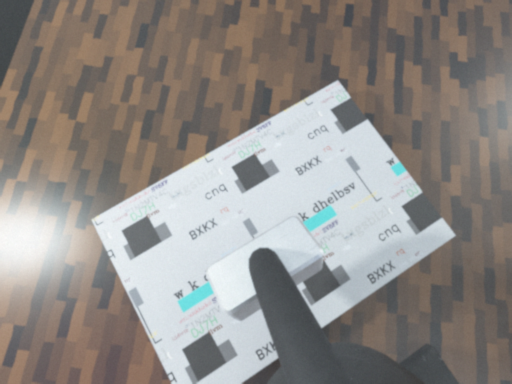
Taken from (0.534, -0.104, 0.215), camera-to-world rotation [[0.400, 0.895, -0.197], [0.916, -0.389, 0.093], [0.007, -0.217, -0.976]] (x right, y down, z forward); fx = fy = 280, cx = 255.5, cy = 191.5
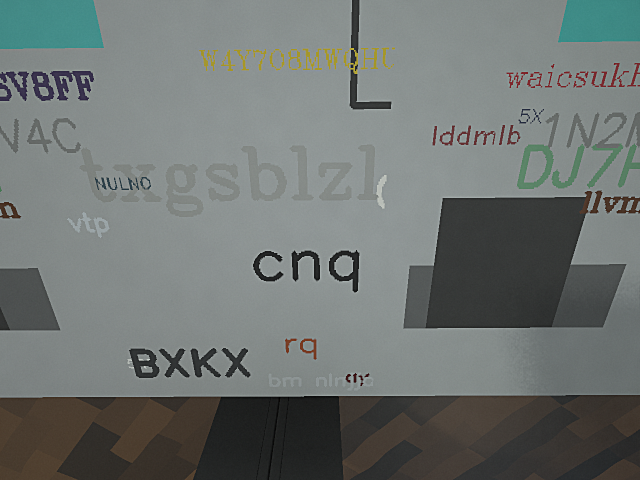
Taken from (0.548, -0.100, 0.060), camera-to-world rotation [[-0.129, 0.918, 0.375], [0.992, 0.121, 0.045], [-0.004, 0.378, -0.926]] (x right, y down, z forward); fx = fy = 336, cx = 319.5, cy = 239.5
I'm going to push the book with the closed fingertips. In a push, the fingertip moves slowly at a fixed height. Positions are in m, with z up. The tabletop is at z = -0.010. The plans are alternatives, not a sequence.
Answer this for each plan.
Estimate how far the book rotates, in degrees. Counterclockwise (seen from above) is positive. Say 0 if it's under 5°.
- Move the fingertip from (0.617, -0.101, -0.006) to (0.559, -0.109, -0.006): -7
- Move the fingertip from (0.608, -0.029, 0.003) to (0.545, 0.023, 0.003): 18
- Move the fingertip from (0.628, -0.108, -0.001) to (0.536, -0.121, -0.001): -18
